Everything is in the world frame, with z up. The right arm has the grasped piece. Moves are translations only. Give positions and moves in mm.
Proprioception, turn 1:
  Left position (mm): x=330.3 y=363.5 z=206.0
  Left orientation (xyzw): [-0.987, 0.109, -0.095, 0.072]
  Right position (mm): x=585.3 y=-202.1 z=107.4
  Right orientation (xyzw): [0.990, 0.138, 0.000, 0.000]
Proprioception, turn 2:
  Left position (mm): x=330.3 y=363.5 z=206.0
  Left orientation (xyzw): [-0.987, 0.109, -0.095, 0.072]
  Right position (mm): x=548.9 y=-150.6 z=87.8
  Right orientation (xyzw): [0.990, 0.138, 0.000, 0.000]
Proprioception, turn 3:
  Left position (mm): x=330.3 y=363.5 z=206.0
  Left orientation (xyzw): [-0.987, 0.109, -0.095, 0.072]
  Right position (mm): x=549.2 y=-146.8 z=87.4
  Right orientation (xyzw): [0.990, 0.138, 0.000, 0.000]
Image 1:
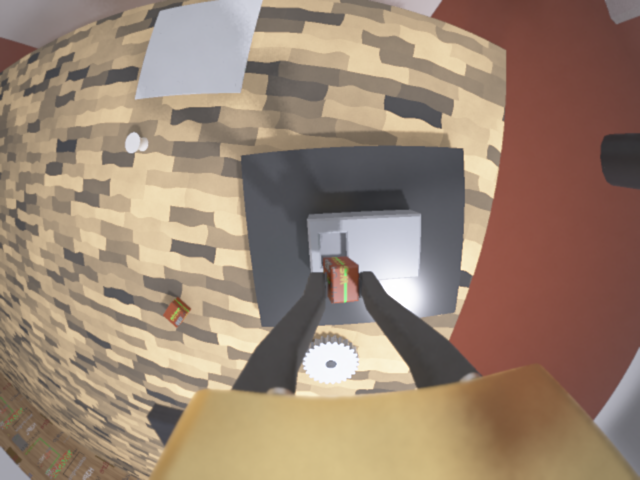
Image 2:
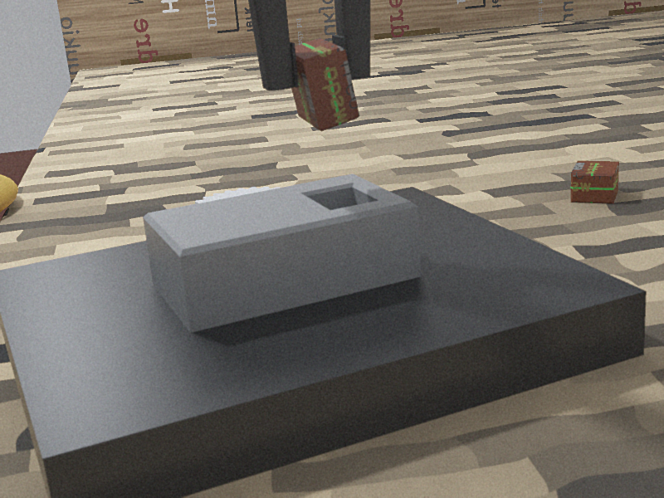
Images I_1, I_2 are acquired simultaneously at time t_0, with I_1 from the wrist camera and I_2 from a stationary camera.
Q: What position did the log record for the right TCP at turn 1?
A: x=585.3 y=-202.1 z=107.4
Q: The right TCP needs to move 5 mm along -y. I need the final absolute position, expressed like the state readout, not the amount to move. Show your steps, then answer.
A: Now at x=549.2 y=-146.8 z=87.4
Move by x=0.0 y=-5.0 z=0.0
x: 549.2 + 0.0 = 549.2
y: -146.8 - 5.0 = -151.8
z: 87.4 + 0.0 = 87.4
Answer: x=549.2 y=-151.8 z=87.4
